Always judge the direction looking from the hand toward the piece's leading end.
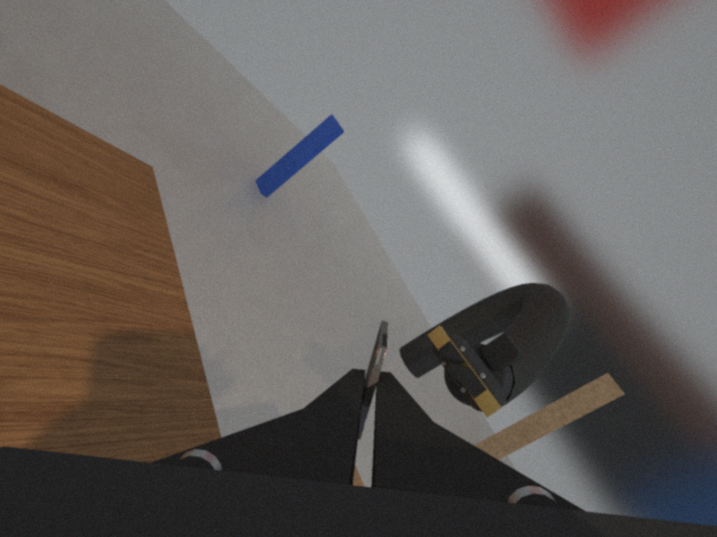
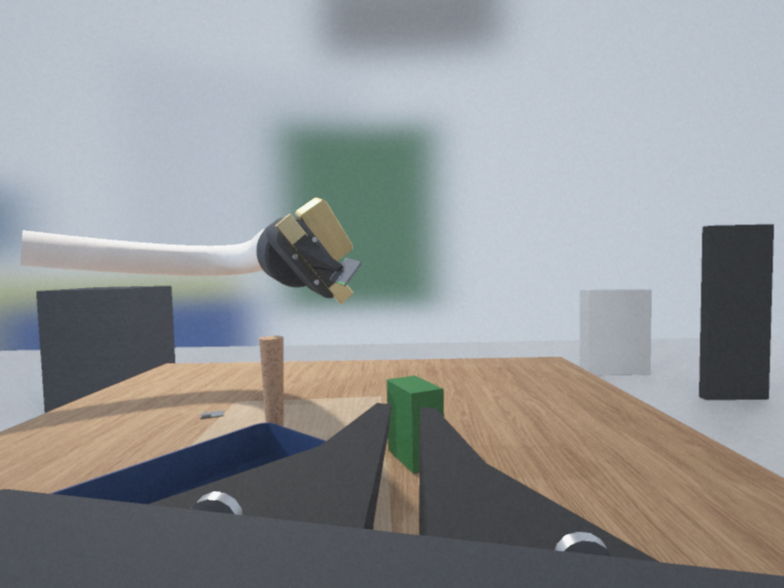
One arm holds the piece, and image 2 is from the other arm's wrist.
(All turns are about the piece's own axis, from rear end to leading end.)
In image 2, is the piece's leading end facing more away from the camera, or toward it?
Toward
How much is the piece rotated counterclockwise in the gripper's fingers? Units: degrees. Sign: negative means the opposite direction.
-11
